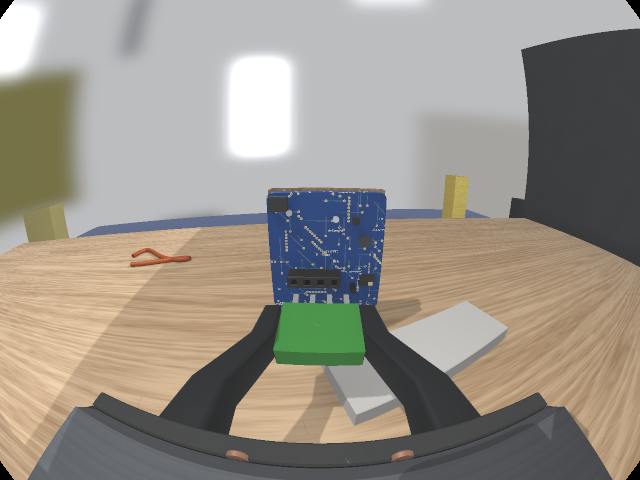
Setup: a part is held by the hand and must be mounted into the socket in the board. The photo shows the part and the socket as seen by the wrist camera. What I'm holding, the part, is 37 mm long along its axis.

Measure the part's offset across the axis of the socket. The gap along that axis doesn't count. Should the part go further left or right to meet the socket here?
left
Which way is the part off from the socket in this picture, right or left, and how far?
Right, 4.4 mm
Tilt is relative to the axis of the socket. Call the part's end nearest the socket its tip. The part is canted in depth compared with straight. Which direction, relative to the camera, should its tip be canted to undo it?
Away from the camera
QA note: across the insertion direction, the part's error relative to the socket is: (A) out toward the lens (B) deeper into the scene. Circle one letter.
A
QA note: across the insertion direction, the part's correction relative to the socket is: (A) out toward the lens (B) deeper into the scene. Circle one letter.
B
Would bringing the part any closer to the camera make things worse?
Yes
